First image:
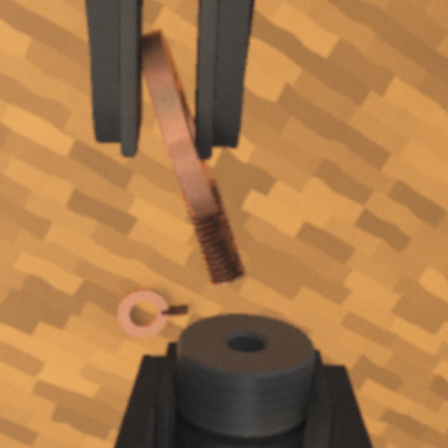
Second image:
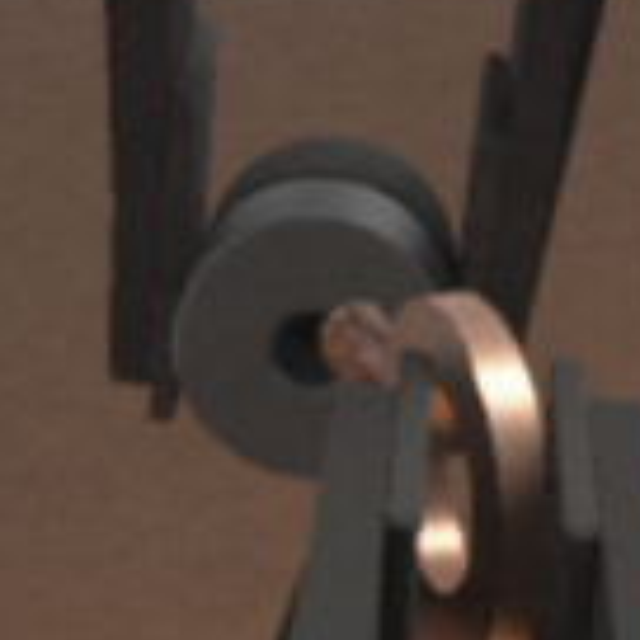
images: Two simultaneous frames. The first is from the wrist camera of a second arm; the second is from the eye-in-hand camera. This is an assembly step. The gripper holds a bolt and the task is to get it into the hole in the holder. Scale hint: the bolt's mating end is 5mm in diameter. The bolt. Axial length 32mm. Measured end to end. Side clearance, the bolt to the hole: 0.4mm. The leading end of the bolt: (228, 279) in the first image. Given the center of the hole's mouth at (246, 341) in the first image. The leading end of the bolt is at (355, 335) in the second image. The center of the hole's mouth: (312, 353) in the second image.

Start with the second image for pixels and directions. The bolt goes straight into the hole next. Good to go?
No. Swing the bolt's tail end 22° left and 4° closer to the camera, pivoting on its leading end. Shift the bolt 3 mm left and 6 mm farther from the camera. Then push it straight in.
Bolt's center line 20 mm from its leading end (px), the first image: (180, 129)
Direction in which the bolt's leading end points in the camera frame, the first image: [0.31, 0.86, 0.41]
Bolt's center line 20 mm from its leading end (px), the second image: (456, 482)
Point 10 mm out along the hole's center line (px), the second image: (301, 403)
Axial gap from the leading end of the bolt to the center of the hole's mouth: 12 mm
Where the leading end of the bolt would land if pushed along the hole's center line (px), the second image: (364, 279)
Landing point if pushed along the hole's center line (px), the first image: (223, 358)
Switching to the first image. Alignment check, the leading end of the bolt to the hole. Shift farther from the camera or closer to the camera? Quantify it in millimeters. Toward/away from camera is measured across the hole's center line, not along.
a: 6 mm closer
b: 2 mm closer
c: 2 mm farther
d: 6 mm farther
d
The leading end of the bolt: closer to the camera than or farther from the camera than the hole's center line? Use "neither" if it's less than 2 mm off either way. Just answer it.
Closer
